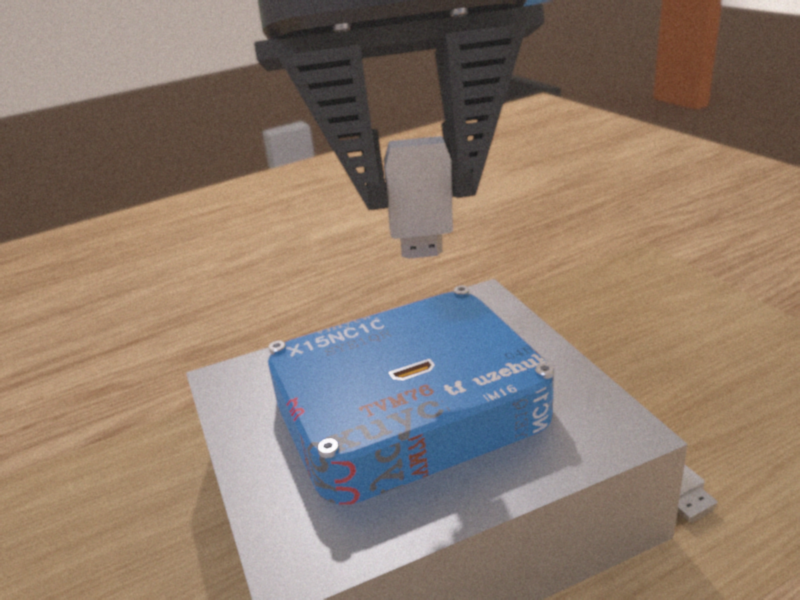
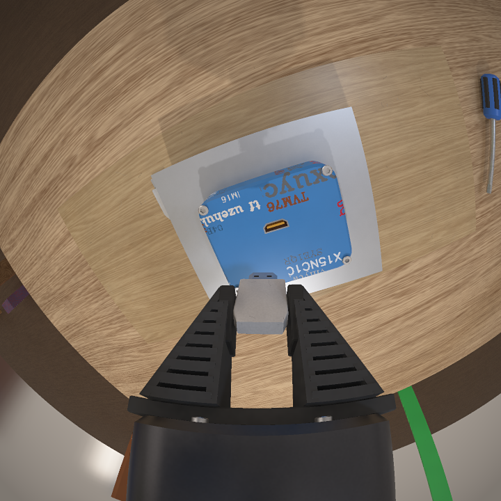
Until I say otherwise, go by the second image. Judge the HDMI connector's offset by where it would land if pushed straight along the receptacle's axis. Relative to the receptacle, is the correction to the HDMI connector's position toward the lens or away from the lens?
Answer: Toward the lens
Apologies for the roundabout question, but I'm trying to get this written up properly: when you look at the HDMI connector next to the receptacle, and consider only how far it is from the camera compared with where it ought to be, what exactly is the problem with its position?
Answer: It's too far from the camera
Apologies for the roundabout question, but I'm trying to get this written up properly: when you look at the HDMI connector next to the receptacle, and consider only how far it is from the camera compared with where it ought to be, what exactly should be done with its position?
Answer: Move it closer to the camera
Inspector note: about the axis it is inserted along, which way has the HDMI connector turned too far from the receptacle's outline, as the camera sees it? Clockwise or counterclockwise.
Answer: clockwise
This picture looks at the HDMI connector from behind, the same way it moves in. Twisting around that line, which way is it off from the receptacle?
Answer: Clockwise.
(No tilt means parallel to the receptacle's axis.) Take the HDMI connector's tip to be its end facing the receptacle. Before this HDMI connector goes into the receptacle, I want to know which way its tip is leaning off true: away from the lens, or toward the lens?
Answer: Away from the lens
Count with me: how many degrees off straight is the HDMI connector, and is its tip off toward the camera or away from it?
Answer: 4 degrees, away from the camera.
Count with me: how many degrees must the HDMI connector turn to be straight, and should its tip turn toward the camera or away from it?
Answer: 4 degrees, toward the camera.
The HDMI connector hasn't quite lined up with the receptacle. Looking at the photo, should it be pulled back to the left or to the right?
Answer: It should be pulled back to the right.
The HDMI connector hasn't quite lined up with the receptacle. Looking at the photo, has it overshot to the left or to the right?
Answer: It has overshot to the left.
